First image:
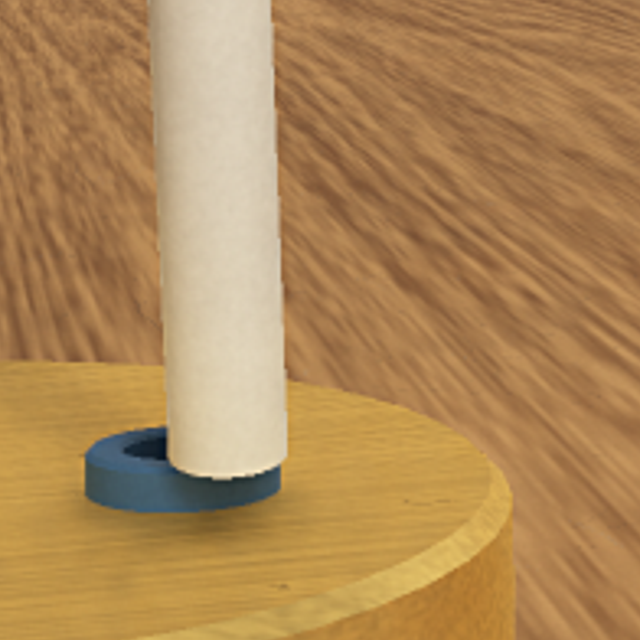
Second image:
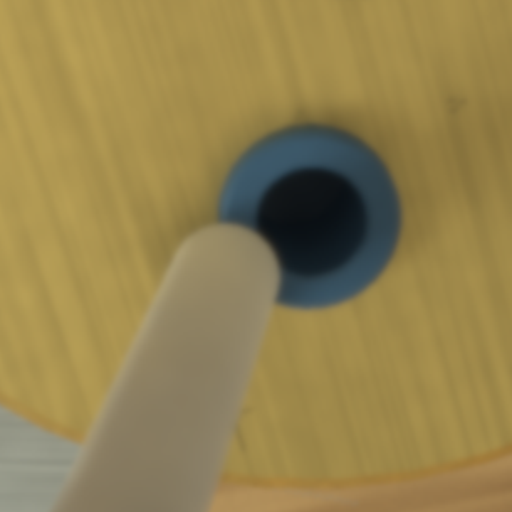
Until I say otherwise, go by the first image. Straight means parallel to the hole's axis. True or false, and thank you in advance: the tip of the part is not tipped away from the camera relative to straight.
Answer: False

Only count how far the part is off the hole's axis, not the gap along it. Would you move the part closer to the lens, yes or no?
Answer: No

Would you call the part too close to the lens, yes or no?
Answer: Yes

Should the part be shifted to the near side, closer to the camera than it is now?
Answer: No

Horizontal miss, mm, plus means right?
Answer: 3 mm

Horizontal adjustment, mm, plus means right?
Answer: -3 mm

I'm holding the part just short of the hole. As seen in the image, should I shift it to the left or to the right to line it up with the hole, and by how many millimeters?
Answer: To the left, 3 mm
